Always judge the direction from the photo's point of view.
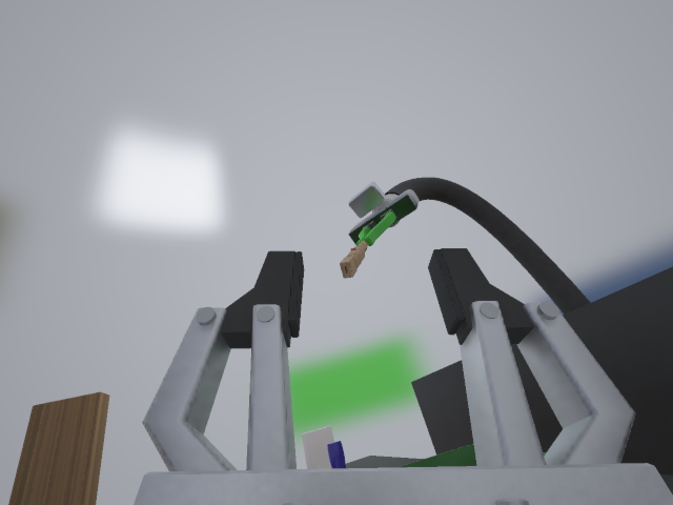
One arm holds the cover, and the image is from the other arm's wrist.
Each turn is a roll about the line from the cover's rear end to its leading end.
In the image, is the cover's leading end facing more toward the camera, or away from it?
toward
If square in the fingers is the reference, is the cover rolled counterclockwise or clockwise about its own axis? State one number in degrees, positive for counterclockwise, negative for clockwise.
-21
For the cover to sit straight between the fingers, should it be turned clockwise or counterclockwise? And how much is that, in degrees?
counterclockwise, 21 degrees
